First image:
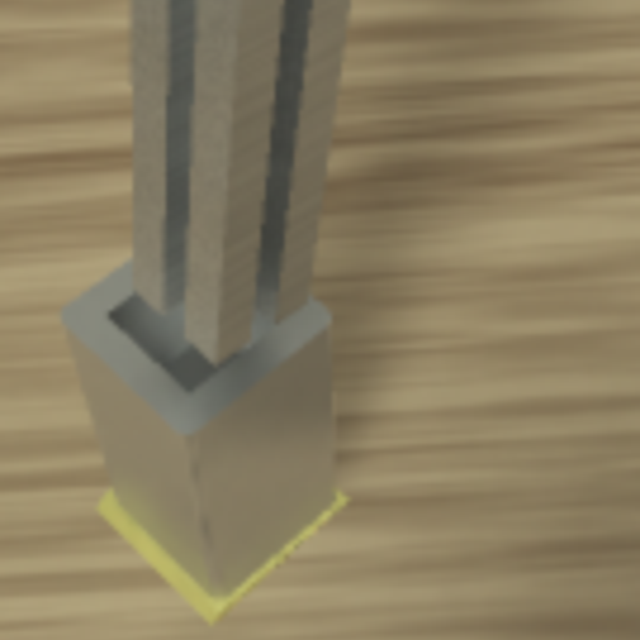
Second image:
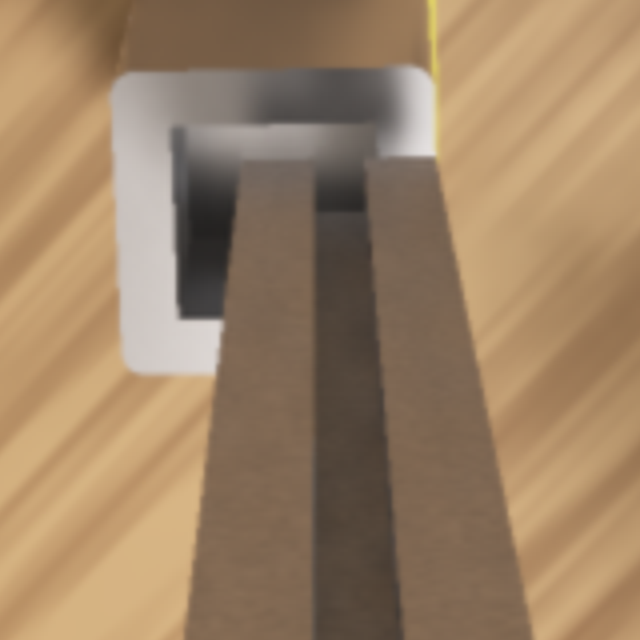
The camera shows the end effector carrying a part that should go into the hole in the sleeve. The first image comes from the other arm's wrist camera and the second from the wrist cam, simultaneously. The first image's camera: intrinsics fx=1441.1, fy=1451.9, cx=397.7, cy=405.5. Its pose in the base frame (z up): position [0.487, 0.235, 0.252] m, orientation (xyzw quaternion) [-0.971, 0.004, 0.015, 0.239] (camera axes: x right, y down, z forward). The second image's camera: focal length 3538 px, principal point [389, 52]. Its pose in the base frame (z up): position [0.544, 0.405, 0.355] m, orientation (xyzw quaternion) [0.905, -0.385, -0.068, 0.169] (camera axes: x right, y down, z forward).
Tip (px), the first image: [221, 296]
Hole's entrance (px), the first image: [196, 316]
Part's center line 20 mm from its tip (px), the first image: [229, 178]
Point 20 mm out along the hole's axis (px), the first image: [179, 218]
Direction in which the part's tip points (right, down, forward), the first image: [-0.14, 0.58, 0.80]
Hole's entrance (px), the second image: [276, 222]
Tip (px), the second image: [341, 253]
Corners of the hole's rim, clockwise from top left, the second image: [170, 127], [376, 122], [380, 316], [177, 320]
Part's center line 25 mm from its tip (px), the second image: [343, 321]
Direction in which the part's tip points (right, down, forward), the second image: [-0.02, -0.14, 0.99]
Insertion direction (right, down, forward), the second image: [-0.01, -0.28, 0.96]
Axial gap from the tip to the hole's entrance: 9.2 mm
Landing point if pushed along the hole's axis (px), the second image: [342, 214]
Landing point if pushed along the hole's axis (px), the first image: [226, 338]
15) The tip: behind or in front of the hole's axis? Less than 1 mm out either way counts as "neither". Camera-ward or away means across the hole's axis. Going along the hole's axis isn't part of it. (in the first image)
In front
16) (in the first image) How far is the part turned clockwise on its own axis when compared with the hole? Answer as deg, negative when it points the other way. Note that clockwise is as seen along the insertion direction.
0
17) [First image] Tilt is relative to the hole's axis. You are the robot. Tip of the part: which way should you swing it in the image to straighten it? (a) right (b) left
a
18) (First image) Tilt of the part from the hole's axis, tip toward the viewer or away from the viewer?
Toward
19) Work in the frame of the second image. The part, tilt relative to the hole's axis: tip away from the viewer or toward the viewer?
Away
